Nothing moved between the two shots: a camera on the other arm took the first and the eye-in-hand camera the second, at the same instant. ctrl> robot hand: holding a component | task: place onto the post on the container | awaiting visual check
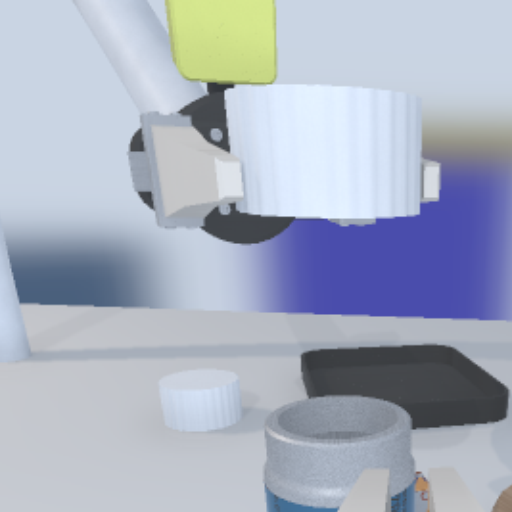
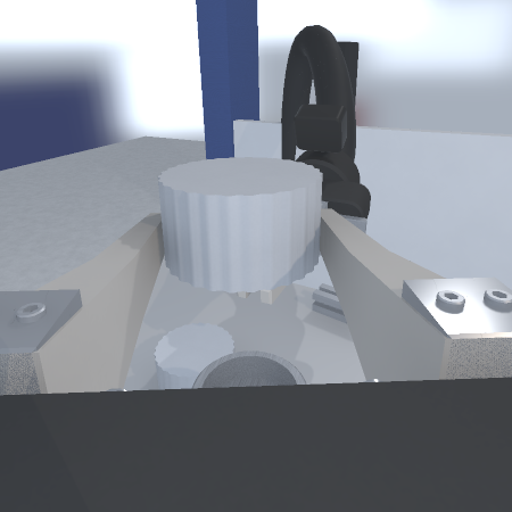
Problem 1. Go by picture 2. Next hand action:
Swing the component's rear end 2.1° nearer to the camera, pivoting on its lower end. Shift the component 0.9 mm to the right and 2.3 mm further from the camera. Then guide it straight on.
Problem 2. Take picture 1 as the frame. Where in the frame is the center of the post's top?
x=338, y=417
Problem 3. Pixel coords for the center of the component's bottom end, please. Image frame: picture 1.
x=330, y=211
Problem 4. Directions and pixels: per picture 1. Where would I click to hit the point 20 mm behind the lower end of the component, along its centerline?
x=327, y=140
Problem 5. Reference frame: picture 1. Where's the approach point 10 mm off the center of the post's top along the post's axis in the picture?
x=337, y=390
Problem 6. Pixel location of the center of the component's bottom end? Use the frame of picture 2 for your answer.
x=242, y=253
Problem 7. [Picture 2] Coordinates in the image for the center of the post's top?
x=249, y=389
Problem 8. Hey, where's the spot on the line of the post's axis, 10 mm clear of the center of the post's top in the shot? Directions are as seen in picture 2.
x=248, y=372
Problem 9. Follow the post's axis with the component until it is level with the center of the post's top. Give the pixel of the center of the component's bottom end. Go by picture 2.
x=247, y=394
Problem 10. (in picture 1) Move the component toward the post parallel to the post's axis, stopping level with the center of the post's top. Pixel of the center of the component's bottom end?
x=338, y=414
